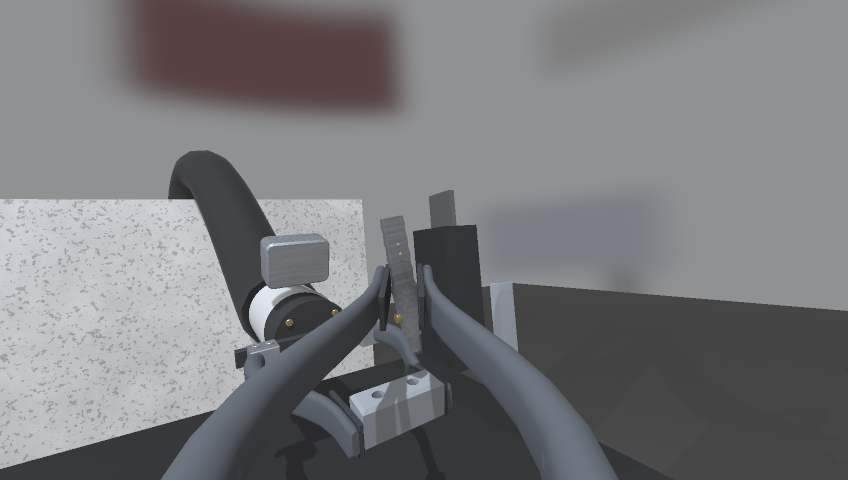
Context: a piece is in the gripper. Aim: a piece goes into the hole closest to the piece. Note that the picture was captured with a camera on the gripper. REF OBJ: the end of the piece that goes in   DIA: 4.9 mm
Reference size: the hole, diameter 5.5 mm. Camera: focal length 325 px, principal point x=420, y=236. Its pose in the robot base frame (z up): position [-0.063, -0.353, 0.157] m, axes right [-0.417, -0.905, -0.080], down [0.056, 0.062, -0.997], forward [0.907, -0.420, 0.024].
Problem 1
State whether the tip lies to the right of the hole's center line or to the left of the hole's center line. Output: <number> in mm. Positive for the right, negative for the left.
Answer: 1.4
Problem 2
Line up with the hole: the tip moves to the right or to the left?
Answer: Left
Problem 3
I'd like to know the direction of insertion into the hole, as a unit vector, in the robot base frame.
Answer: [0.16, 0.00, -0.99]
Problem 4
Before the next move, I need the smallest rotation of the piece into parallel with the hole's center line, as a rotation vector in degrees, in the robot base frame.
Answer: [8, -4, 1]
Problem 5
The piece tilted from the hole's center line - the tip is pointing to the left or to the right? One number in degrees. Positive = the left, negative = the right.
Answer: -9
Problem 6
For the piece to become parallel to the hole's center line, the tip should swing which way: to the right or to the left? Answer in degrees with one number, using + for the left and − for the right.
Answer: 9
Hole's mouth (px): x=412, y=381
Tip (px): x=415, y=349
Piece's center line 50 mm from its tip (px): x=395, y=241
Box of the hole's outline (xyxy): [406, 378, 418, 385]
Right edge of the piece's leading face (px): x=420, y=348
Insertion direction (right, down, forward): [0.01, 0.99, 0.12]
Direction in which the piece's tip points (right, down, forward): [0.17, 0.98, 0.12]
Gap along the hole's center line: 15.1 mm
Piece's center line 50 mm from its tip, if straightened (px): x=413, y=239
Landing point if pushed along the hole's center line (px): x=416, y=381
